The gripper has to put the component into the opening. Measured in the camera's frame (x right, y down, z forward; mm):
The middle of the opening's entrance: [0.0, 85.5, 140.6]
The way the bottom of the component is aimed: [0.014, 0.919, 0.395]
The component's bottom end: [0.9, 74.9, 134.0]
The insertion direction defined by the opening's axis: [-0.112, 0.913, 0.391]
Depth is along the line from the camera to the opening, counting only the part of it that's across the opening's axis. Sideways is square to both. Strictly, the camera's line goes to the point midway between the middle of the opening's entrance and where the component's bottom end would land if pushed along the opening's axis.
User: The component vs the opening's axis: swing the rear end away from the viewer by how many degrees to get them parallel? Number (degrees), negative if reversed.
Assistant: 1
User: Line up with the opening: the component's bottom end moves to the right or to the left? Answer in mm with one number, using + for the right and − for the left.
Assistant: 0.1
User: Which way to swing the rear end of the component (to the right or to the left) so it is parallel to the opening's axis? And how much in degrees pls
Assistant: 7 deg right
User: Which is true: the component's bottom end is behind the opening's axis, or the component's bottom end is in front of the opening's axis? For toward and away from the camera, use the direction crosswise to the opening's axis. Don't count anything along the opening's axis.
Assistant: in front
